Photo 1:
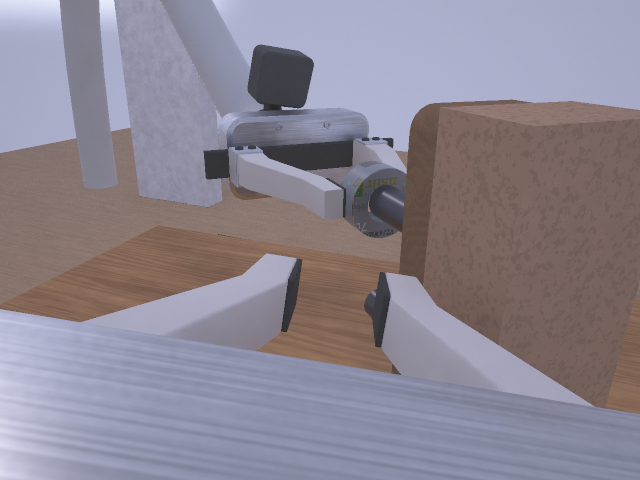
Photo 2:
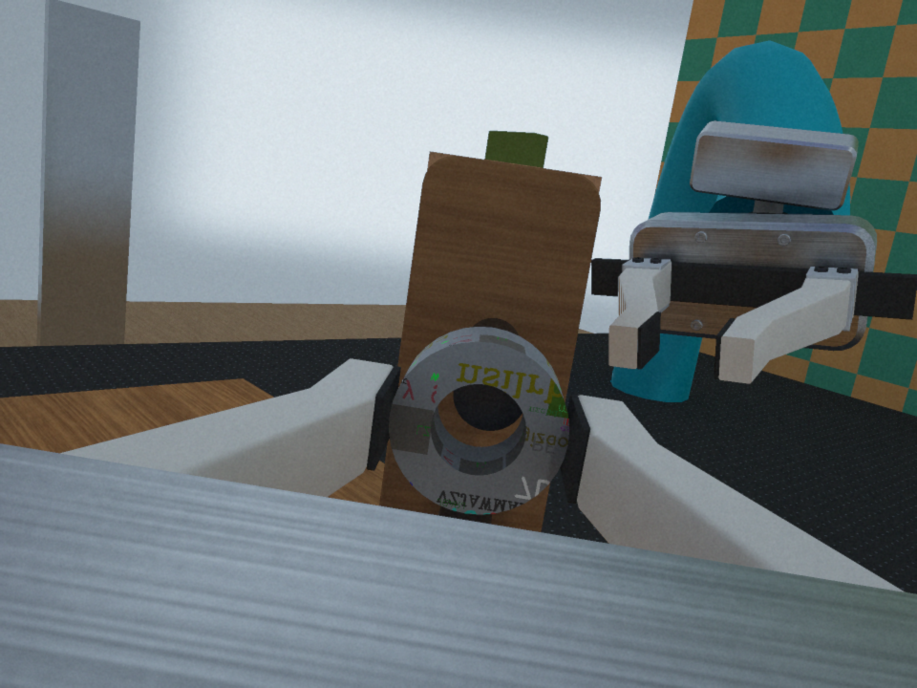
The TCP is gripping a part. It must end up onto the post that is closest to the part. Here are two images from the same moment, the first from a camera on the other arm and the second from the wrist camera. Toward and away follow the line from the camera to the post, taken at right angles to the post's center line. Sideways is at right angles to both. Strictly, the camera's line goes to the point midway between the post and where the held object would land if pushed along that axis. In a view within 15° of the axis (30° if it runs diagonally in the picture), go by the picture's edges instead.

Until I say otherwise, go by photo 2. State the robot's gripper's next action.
Move the part 1.9 mm right and 2.0 mm closer to the camera. Then slide it straight on.

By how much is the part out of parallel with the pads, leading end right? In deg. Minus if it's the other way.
0

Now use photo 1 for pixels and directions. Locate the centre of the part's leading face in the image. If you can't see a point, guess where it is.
(385, 204)

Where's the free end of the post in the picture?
(384, 201)

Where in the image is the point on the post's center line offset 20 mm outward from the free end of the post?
(365, 190)

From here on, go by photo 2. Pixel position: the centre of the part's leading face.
(480, 406)

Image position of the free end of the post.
(490, 395)

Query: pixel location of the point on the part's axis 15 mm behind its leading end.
(478, 427)

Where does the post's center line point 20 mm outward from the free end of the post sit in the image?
(488, 423)

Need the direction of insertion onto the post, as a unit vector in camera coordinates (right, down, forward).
[0.06, -0.20, 0.98]

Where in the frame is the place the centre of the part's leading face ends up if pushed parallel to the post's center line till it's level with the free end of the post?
(480, 403)

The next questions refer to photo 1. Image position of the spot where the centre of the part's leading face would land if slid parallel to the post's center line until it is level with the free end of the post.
(387, 205)
